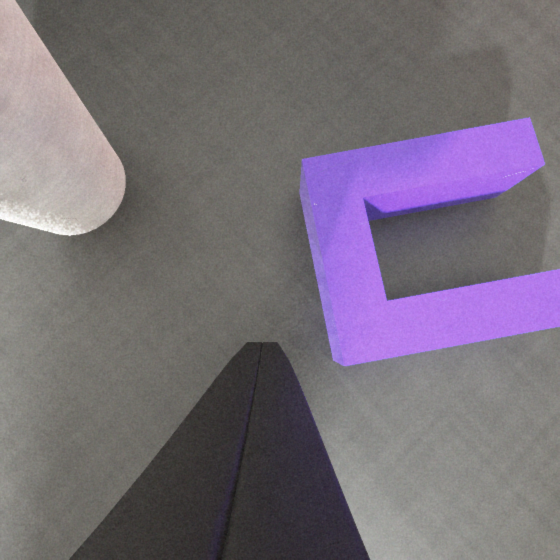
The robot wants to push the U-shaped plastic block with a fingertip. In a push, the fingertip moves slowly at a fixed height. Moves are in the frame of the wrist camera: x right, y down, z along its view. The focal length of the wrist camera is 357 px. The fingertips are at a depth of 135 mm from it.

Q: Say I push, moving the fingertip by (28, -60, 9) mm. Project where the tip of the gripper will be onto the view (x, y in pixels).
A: (334, 196)

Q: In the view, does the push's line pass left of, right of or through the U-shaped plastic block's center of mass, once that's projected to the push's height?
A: Left of it

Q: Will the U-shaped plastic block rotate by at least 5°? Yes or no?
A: Yes

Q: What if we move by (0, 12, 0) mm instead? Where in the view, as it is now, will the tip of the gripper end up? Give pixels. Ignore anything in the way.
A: (262, 381)

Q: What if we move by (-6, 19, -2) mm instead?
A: (245, 402)

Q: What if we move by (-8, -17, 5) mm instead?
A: (243, 302)

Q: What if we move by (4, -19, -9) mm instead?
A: (273, 300)
